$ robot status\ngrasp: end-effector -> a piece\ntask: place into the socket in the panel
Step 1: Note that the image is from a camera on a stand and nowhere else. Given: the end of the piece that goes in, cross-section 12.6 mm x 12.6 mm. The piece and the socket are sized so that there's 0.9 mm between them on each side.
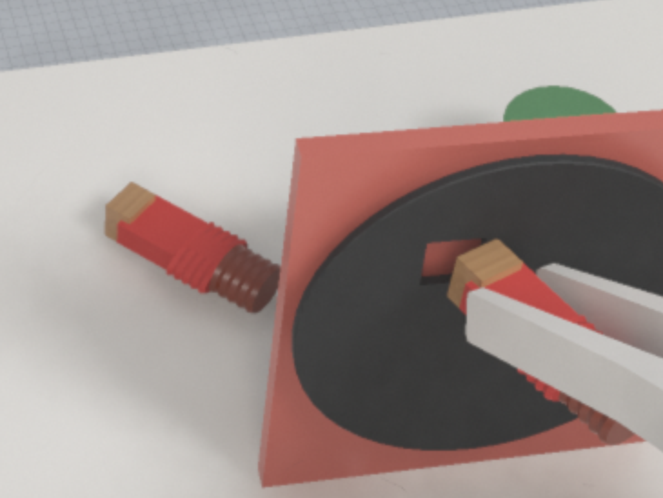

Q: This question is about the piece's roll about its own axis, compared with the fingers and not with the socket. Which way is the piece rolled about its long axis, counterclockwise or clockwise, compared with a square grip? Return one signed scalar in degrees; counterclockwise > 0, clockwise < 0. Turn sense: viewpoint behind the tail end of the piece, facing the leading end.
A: 8.8
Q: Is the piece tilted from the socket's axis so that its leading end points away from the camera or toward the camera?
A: Toward
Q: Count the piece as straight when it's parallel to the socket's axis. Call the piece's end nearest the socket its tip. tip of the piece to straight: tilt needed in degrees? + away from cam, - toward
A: +8.9°
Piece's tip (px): (471, 266)
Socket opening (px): (453, 261)
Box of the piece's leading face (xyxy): [447, 239, 495, 294]
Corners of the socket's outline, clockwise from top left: (427, 243), (487, 237), (477, 279), (419, 285)
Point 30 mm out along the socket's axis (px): (488, 361)
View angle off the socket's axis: 50.5 degrees
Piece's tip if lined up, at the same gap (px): (456, 271)
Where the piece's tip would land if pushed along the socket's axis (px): (468, 257)
